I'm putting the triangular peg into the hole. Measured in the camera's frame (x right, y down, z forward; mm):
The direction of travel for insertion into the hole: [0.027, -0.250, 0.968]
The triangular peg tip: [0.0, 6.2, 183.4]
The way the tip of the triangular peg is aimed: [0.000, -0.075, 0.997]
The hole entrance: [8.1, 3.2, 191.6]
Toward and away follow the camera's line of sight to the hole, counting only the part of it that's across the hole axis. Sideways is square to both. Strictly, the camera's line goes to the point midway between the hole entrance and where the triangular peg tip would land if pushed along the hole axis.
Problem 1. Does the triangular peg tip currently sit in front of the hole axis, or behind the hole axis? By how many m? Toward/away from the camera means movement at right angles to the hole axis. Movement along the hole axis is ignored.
0.0010 m behind
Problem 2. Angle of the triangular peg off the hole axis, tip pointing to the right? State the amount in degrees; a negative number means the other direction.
-1
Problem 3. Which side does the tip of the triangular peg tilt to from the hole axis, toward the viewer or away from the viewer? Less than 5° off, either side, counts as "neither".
Away
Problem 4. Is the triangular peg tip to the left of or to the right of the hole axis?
Left
